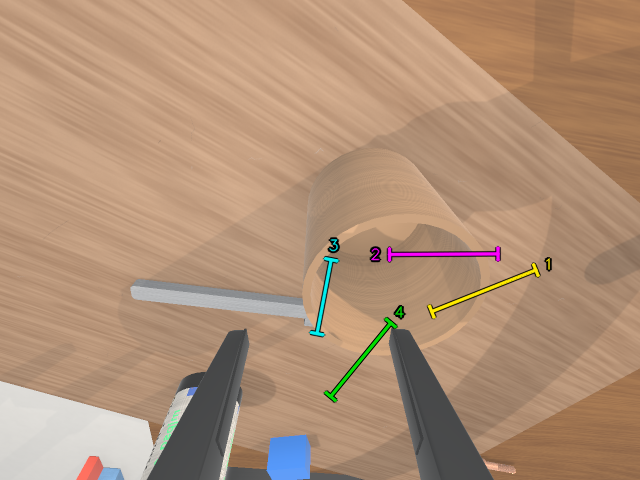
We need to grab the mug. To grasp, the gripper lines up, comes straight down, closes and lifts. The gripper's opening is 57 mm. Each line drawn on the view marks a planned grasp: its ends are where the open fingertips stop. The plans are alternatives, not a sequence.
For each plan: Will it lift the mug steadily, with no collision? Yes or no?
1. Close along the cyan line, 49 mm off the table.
Yes
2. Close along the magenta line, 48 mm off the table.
Yes
